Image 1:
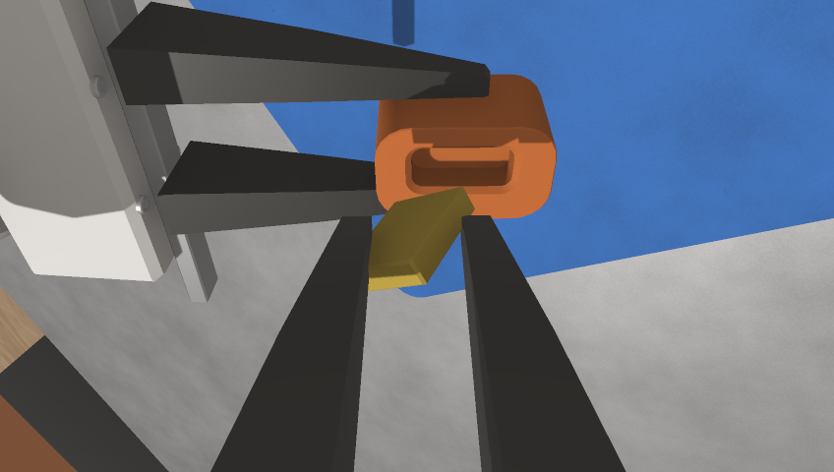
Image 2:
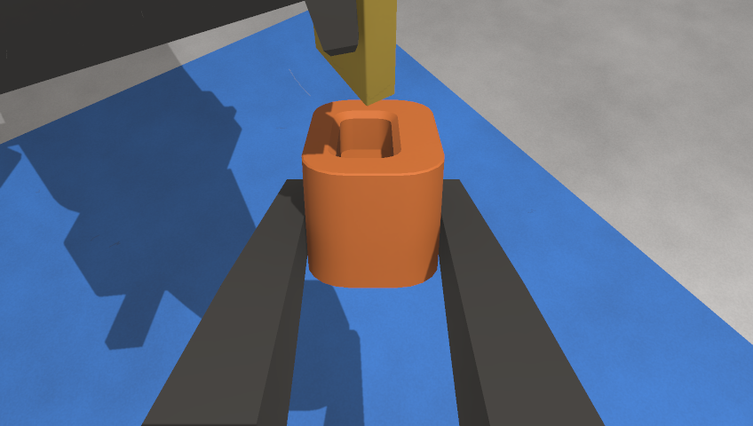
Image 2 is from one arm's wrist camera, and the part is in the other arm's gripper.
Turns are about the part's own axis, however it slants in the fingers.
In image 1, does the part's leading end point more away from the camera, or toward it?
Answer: away

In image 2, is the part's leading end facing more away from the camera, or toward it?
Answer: away

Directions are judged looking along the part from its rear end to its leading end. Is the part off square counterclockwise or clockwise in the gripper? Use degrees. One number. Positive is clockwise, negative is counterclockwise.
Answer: -31

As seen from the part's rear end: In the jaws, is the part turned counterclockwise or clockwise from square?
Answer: counterclockwise

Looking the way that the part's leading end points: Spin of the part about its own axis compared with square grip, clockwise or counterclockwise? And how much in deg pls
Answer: counterclockwise, 31°
